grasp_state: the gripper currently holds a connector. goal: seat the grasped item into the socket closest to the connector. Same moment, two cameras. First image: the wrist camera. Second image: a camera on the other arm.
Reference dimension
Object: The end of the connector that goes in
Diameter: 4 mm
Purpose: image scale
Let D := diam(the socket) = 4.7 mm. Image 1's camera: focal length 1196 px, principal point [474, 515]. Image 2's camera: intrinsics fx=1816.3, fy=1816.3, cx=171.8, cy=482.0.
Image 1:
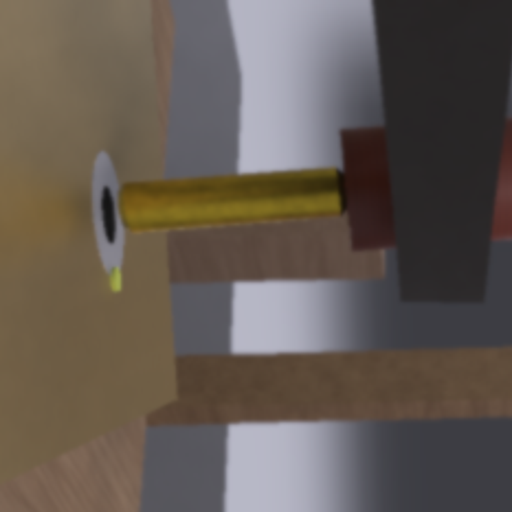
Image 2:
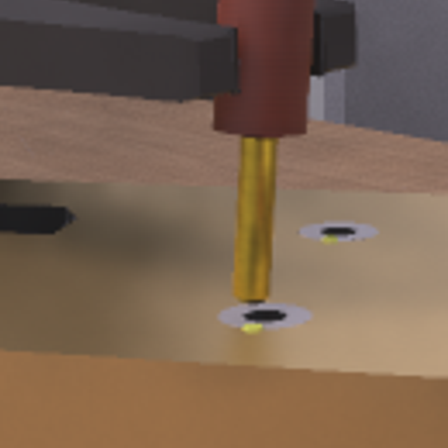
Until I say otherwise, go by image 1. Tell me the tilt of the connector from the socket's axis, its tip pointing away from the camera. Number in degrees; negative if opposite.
-3

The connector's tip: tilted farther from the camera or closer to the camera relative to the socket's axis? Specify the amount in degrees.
Closer, 3°

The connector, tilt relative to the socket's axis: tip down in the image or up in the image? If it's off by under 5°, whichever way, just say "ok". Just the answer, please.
ok

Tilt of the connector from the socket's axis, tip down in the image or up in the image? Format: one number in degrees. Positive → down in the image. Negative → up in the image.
+3

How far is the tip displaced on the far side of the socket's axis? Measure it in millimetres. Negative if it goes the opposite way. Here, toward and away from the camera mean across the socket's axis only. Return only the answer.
-1.6

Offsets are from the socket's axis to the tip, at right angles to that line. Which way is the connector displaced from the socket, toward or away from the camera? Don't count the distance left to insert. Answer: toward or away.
toward
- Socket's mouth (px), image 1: [108, 215]
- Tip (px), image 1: [121, 208]
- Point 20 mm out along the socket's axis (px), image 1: [354, 210]
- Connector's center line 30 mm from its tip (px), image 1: [491, 180]
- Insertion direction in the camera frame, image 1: [-1.00, 0.03, -0.05]
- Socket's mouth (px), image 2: [265, 316]
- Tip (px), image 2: [250, 301]
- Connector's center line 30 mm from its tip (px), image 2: [265, 10]
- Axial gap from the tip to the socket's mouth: 1.4 mm
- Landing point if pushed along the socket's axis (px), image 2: [251, 314]
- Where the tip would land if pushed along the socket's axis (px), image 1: [102, 208]

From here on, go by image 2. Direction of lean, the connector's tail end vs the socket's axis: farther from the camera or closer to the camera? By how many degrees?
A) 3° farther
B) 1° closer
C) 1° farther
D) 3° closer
A

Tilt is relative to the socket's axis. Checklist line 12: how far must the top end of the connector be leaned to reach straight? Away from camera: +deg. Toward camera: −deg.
-3°
